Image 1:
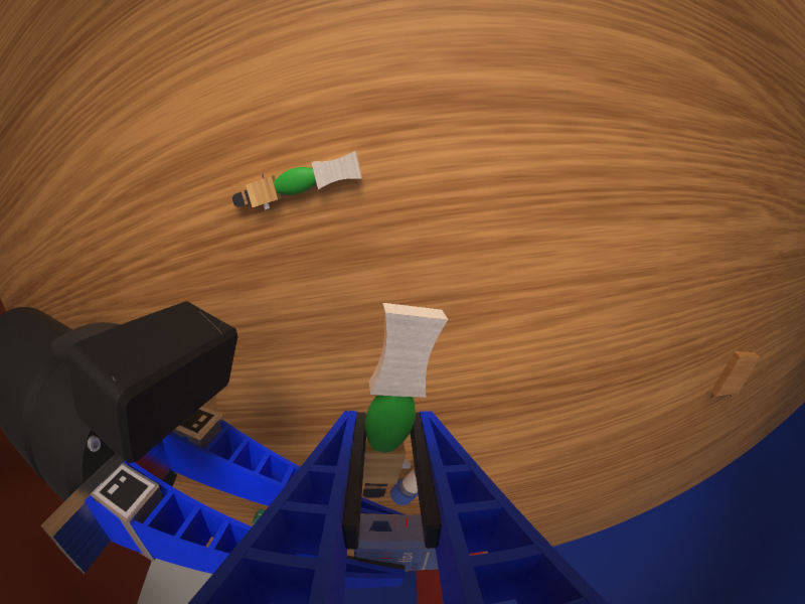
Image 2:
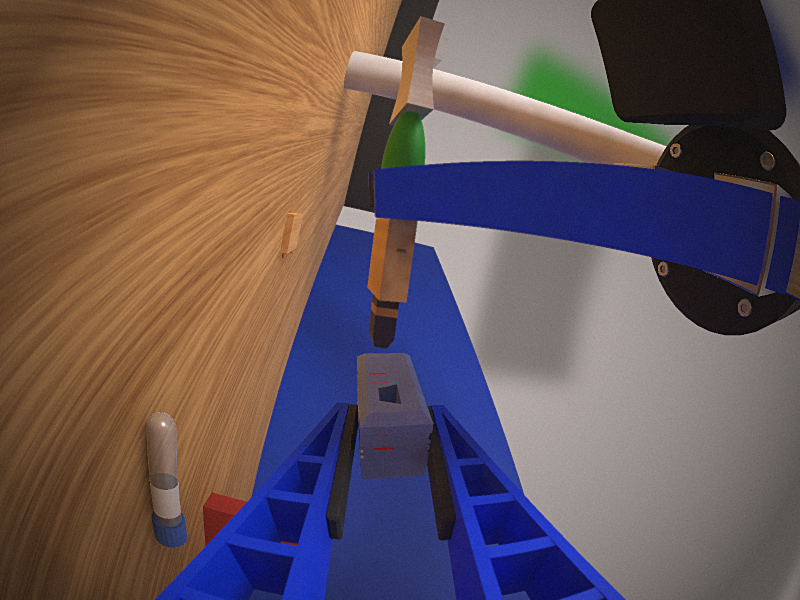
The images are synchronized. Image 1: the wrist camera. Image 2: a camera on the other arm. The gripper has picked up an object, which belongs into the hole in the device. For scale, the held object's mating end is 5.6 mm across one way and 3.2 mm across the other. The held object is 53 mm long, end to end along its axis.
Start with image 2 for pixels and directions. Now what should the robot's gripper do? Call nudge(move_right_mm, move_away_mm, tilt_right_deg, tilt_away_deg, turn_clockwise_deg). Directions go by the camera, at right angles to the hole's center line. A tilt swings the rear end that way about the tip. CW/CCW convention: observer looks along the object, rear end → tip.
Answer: nudge(2.0, 2.9, -5, -7, 7)

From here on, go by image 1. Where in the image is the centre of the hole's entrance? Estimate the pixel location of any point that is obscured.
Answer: (380, 526)

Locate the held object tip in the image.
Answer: (371, 494)

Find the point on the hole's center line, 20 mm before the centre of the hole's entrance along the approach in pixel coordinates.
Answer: (383, 481)

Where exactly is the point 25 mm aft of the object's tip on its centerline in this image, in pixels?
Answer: (387, 431)

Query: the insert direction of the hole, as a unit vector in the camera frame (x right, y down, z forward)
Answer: [-0.07, 0.96, 0.27]

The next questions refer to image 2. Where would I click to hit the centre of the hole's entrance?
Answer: (389, 394)

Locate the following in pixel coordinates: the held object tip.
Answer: (378, 344)

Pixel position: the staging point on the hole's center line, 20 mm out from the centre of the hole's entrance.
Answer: (393, 291)

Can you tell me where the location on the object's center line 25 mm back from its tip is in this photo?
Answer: (399, 187)

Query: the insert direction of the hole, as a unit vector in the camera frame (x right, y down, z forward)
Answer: [-0.05, 0.95, 0.32]

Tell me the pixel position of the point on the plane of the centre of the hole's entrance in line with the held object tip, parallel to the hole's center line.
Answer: (377, 403)

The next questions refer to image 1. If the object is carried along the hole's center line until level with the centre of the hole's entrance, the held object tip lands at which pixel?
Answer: (371, 519)

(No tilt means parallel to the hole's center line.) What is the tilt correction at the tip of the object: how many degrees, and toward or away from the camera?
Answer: 6° toward the camera
